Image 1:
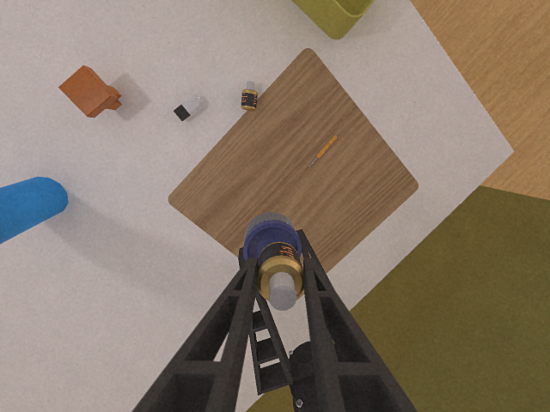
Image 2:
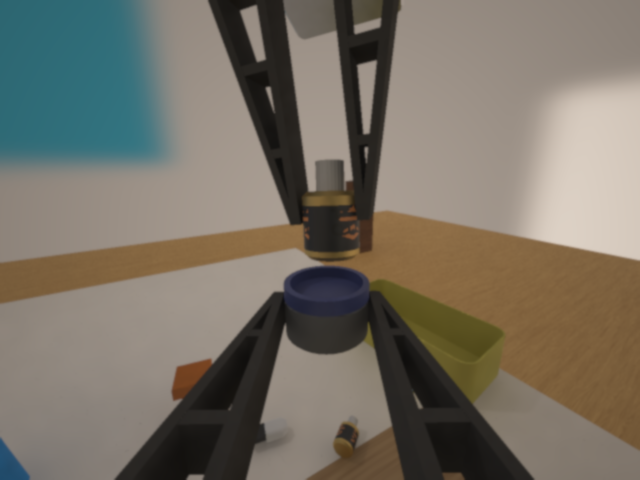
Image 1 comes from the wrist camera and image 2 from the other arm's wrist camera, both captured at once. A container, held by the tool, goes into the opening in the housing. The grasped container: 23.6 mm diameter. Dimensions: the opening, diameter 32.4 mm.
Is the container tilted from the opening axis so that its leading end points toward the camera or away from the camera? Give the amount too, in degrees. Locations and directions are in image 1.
Away, 6°

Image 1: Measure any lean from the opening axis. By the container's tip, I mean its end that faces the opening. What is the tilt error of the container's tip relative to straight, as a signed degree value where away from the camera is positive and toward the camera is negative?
+6°
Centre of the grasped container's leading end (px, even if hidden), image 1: [278, 259]
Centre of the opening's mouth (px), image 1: [272, 250]
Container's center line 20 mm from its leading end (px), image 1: [280, 275]
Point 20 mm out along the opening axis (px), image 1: [275, 267]
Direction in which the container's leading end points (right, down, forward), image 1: [-0.07, -0.16, 0.98]
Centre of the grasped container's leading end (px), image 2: [332, 256]
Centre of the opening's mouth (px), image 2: [326, 280]
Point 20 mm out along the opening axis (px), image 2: [326, 237]
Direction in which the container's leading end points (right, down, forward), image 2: [0.03, 0.99, 0.14]
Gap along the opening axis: 11.6 mm
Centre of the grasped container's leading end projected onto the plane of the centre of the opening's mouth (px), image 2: [332, 281]
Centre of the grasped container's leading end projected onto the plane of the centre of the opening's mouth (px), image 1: [276, 250]

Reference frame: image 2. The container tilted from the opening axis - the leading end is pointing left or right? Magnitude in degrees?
Right, 1°

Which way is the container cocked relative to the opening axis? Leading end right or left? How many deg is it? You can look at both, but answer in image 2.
Right, 1°
